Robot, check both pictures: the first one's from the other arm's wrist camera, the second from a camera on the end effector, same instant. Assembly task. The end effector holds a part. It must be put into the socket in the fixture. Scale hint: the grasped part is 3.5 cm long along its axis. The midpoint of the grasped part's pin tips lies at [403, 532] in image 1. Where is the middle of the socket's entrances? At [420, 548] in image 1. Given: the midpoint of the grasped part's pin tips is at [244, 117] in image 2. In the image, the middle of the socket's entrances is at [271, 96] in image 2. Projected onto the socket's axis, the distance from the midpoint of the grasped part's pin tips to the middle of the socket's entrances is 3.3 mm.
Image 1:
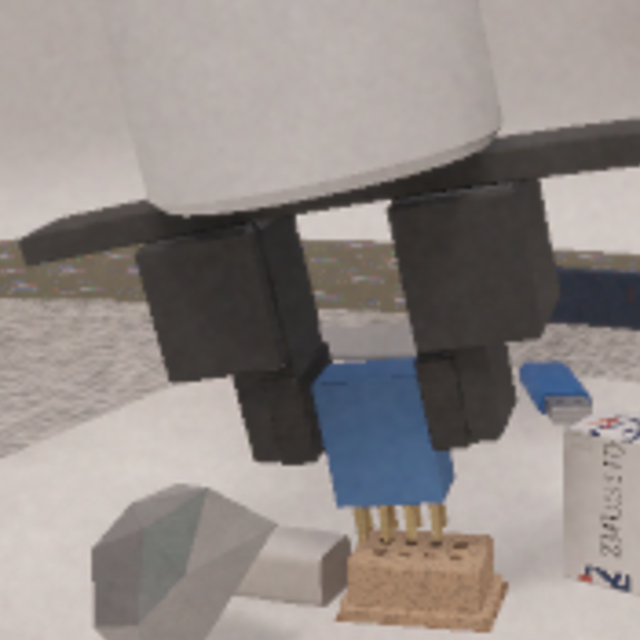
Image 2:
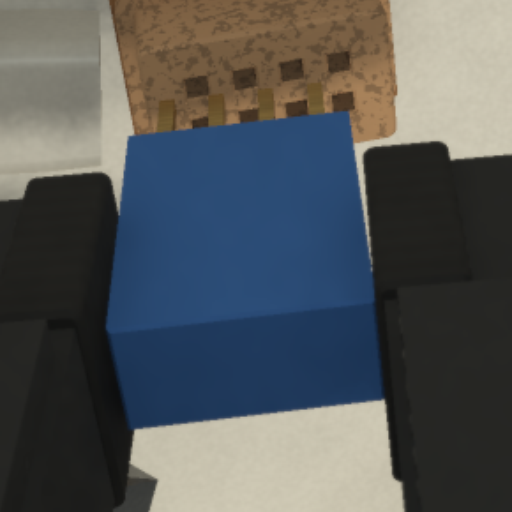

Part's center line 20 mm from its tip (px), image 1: [386, 440]
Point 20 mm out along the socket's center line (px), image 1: [415, 455]
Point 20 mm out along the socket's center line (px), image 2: [300, 211]
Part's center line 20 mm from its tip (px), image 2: [246, 246]
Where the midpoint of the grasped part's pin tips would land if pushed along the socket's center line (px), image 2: [240, 101]
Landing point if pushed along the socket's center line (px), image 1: [404, 547]

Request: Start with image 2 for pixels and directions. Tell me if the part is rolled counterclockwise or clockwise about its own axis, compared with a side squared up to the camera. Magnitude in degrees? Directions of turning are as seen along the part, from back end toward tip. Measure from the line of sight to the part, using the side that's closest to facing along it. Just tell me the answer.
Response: 6° counterclockwise

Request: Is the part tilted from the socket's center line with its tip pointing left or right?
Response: Right

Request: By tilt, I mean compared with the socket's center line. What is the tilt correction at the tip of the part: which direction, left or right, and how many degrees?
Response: Left, 6°

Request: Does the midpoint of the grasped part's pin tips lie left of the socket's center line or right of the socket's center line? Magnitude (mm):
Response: 3.3 mm left

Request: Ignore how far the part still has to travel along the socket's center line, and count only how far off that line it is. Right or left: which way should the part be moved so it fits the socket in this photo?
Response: right
